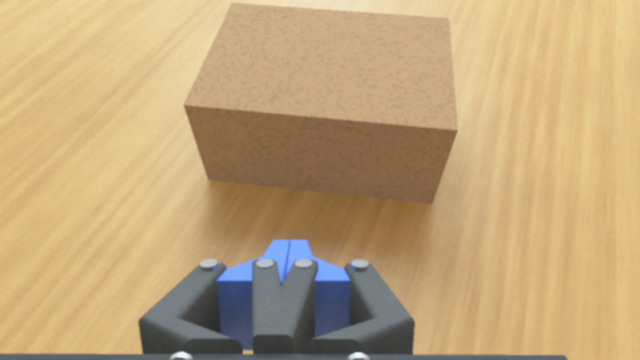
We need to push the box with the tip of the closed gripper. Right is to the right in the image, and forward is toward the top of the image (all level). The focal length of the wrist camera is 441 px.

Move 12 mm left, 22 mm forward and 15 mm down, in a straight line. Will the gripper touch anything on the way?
No

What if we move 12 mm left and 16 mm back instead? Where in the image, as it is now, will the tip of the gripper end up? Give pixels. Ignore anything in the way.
(247, 320)

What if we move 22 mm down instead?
(294, 298)

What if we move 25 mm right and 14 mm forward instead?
(365, 233)

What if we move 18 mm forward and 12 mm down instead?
(294, 240)
